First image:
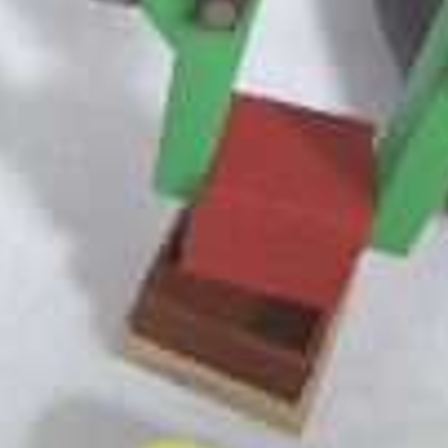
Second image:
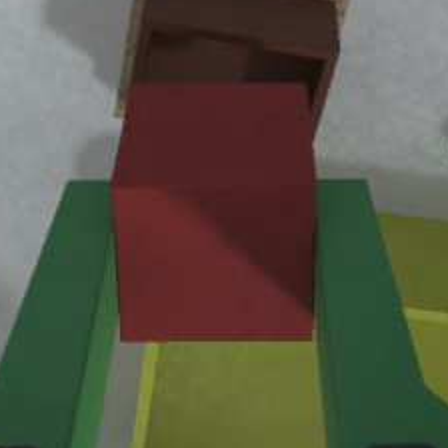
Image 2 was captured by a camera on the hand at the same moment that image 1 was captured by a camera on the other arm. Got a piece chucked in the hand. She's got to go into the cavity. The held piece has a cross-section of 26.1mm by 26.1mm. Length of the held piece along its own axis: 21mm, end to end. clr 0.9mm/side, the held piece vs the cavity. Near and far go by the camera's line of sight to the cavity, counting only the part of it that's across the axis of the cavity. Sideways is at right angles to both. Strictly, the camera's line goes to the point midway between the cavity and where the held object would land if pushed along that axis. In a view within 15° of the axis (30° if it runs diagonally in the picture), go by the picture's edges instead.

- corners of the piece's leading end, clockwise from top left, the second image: [131, 82], [305, 81], [302, 221], [139, 222]
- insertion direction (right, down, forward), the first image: [-0.02, 0.67, 0.74]
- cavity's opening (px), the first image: [252, 264]
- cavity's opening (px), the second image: [223, 111]
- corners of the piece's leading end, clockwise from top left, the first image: [199, 169], [340, 205], [333, 313], [178, 271]
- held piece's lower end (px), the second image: [220, 154]
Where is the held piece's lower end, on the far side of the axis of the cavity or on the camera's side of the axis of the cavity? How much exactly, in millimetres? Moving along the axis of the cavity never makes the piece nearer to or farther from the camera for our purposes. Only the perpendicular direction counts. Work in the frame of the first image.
0 mm
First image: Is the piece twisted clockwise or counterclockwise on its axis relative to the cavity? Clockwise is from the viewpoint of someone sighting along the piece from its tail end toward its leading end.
counterclockwise
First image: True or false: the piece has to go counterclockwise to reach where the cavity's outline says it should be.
False.
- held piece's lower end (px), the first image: [262, 237]
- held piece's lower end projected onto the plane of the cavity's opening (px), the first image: [252, 265]
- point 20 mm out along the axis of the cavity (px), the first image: [276, 195]
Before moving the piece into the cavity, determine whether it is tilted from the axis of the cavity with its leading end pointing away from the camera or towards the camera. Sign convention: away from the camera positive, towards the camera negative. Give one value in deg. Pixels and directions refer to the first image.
-6
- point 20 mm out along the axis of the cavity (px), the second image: [215, 216]
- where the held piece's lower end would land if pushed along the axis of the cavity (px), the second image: [223, 112]
